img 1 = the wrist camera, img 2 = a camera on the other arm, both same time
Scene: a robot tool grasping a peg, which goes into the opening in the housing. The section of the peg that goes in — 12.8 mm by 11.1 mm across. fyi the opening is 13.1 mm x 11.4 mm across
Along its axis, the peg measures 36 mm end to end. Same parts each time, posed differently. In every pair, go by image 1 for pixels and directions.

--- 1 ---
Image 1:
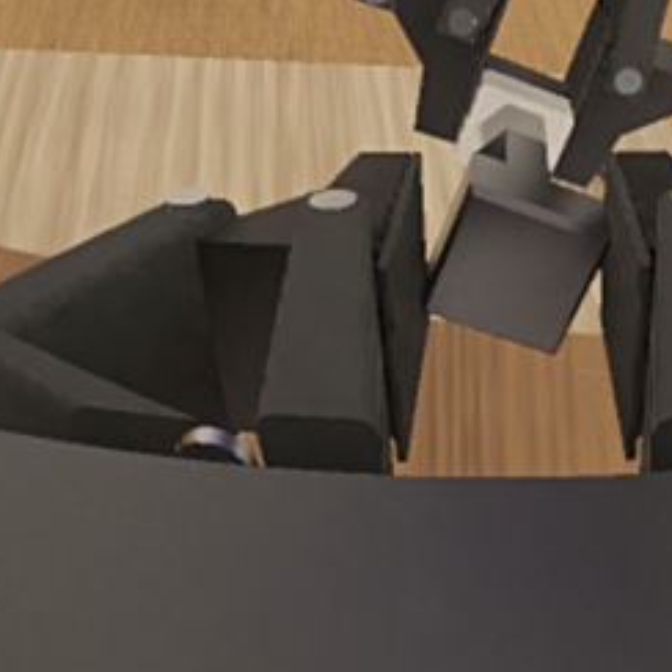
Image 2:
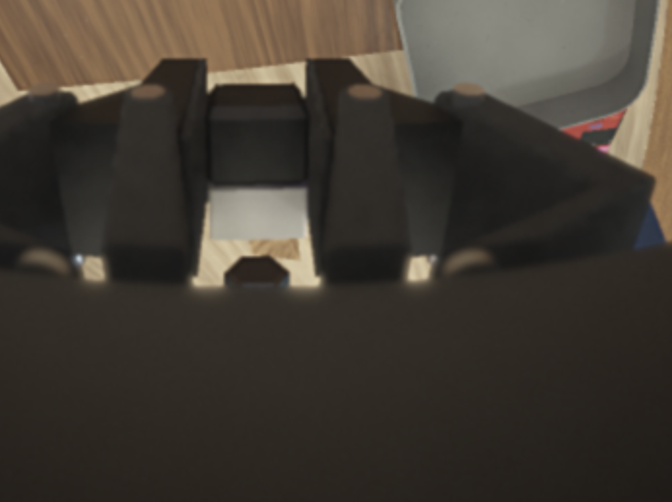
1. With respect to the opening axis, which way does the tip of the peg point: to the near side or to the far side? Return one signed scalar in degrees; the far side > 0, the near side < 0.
0

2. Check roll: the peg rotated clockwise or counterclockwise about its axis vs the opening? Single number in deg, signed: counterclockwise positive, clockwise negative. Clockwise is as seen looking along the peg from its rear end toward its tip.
0

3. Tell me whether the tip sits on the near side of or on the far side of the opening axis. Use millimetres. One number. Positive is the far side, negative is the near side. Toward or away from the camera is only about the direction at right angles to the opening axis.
0

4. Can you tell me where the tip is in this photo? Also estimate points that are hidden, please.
(513, 164)

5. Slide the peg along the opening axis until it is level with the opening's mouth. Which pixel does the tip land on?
(513, 139)

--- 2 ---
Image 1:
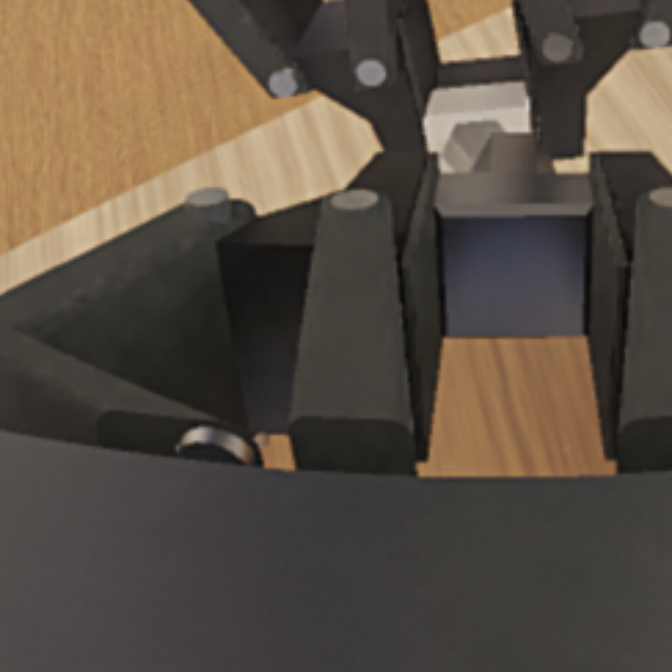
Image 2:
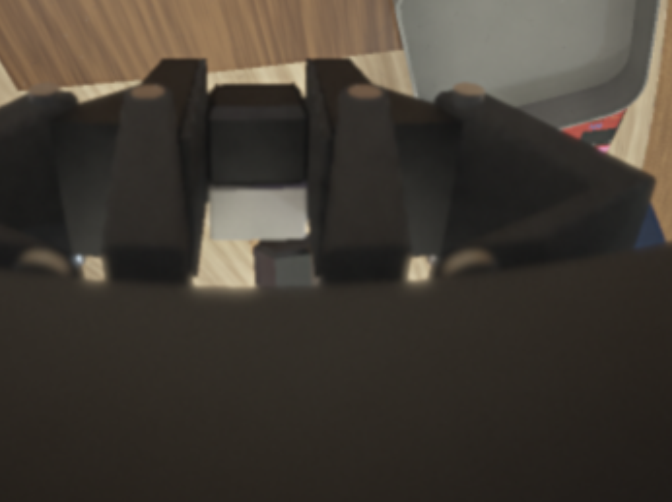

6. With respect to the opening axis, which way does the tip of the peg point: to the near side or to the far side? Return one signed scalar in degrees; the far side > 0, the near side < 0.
8

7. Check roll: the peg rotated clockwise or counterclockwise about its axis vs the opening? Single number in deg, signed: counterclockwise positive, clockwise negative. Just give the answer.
-6

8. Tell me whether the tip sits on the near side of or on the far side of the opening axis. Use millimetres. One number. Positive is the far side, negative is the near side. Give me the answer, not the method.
-1

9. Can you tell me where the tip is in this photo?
(513, 164)

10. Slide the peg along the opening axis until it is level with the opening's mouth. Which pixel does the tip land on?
(514, 149)

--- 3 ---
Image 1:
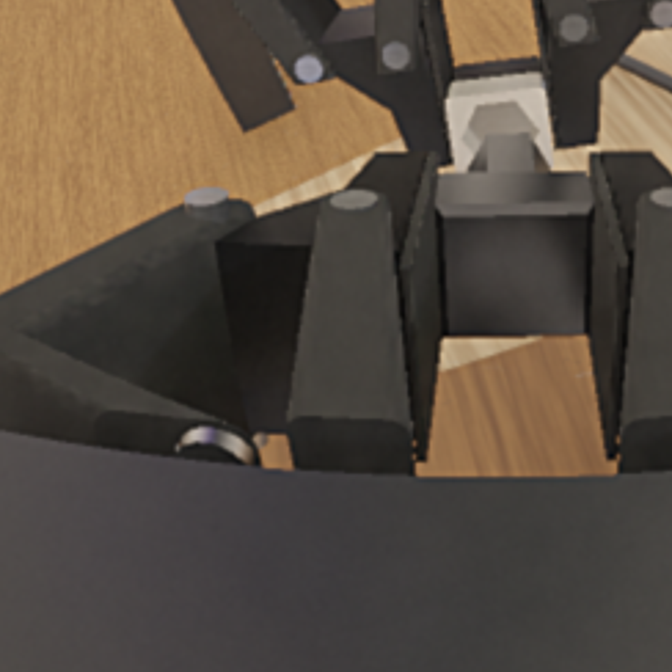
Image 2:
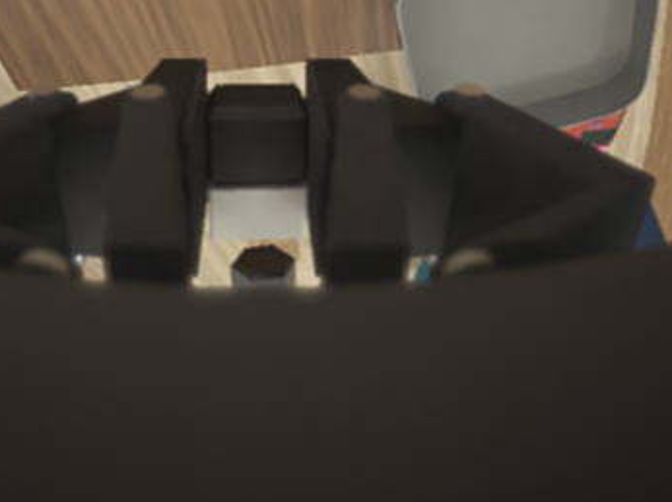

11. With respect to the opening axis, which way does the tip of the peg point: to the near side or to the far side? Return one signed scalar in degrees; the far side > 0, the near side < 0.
0

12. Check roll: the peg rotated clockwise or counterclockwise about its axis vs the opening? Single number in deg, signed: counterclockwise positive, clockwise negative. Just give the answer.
-7

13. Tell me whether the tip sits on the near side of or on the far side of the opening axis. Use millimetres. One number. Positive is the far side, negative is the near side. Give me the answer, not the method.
1

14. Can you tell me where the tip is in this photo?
(508, 165)

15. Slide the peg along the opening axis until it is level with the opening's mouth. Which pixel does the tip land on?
(509, 142)

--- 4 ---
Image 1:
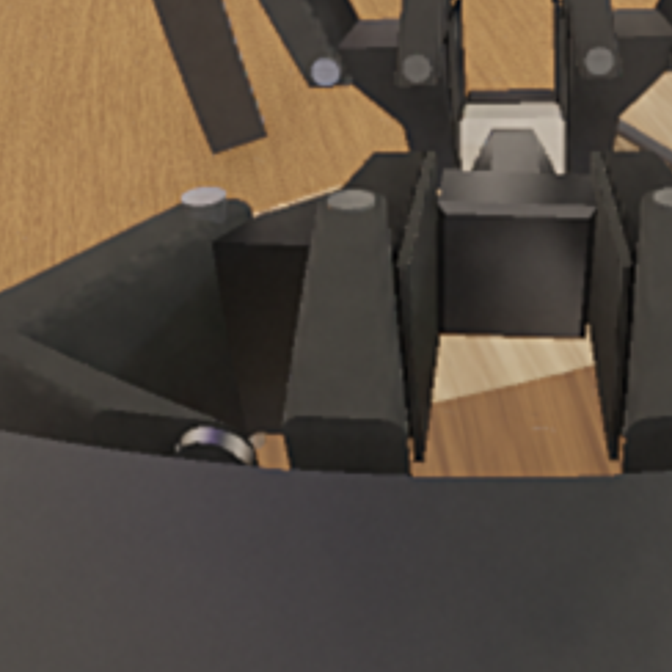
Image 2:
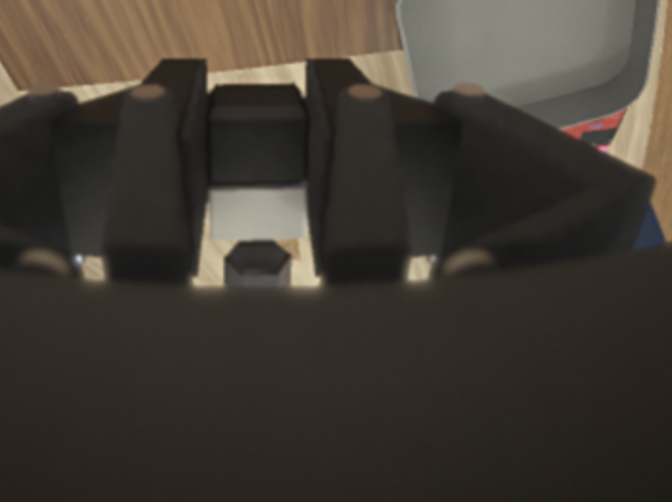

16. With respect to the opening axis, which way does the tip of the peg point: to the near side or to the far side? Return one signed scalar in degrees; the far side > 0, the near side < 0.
-4

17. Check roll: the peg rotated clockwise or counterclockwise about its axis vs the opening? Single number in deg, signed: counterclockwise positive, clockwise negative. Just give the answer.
-3

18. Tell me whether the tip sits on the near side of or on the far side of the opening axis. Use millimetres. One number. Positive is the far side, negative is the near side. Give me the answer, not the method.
-2

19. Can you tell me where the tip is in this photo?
(513, 164)

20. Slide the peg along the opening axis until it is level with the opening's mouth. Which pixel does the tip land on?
(513, 152)

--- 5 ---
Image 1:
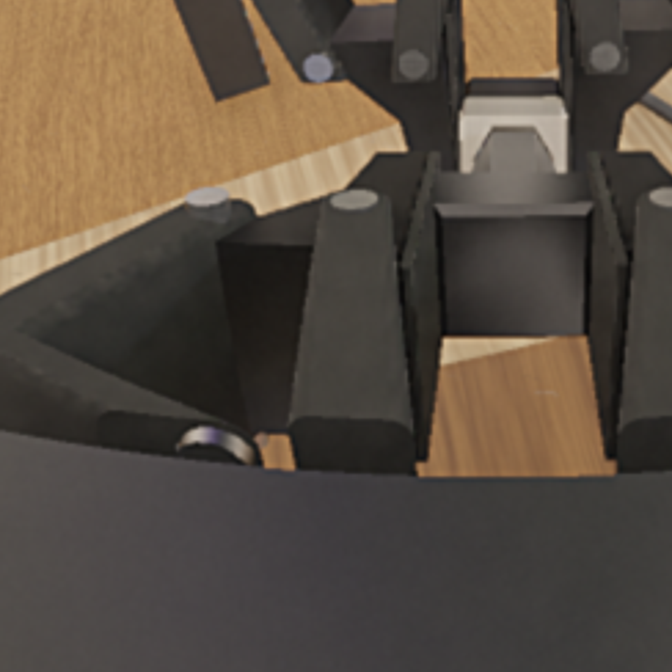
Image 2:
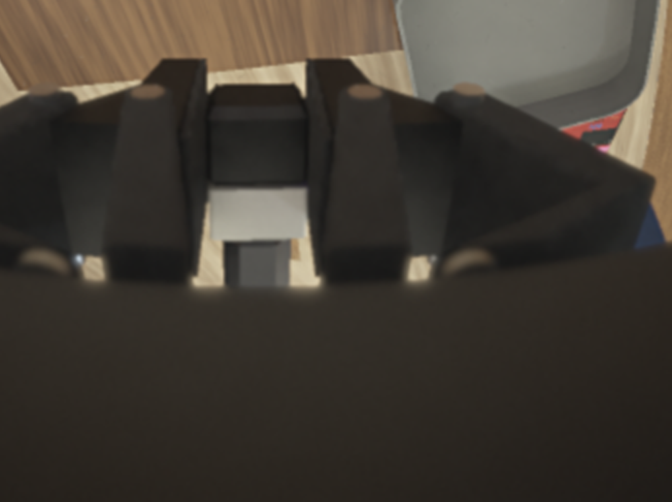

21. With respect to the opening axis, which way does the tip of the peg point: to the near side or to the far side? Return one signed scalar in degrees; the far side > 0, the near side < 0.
0

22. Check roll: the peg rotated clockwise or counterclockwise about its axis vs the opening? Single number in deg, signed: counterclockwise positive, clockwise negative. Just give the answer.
0

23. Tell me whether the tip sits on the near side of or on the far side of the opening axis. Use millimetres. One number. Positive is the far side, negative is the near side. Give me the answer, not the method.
0

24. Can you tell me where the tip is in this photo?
(513, 164)

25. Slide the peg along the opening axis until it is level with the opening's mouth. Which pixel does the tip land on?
(513, 160)
